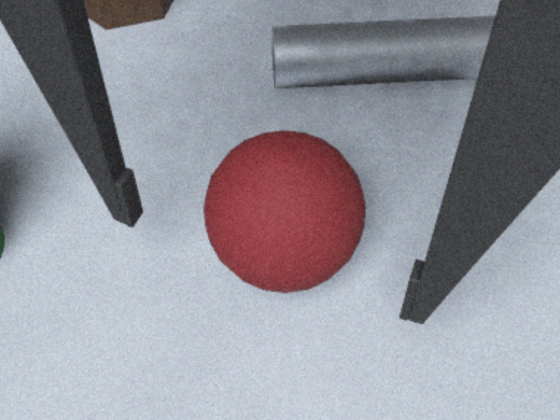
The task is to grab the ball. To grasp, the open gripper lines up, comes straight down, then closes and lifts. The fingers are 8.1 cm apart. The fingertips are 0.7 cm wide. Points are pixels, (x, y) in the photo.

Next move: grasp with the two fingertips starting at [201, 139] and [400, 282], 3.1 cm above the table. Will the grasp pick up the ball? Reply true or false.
true
